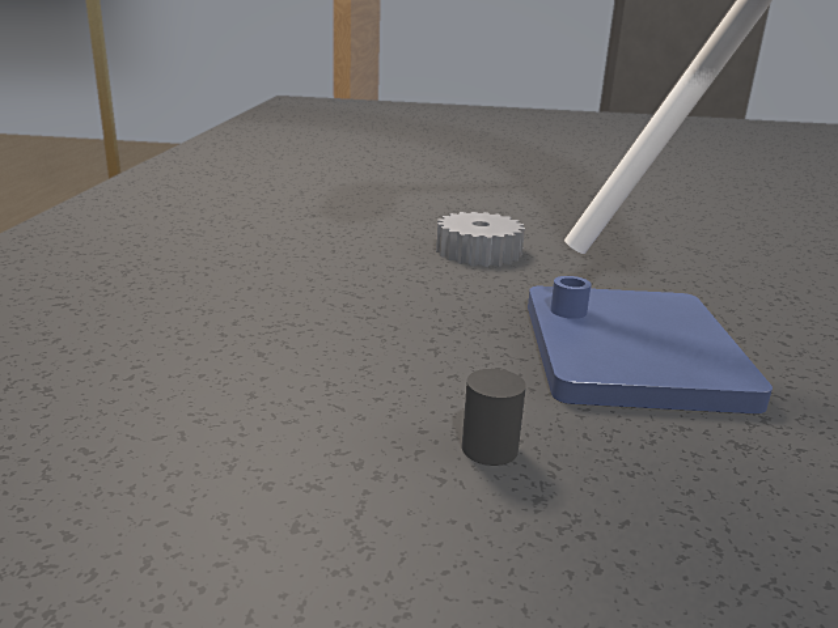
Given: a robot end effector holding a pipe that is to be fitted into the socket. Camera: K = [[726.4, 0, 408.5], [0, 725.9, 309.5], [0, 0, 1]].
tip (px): [574, 246]
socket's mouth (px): [572, 282]
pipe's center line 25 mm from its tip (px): [610, 197]
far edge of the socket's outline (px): [573, 278]
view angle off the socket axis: 70 deg
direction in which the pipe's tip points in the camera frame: [-0.49, 0.76, 0.42]
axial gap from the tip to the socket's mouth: 0.015 m
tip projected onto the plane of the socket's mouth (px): [570, 279]

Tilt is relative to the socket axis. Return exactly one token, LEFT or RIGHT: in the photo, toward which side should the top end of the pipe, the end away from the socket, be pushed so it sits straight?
LEFT

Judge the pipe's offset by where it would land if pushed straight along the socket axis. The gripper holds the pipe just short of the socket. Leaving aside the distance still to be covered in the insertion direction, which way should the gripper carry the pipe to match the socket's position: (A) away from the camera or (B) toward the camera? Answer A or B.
B

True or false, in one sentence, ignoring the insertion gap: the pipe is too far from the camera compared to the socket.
True, it is too far from the camera.
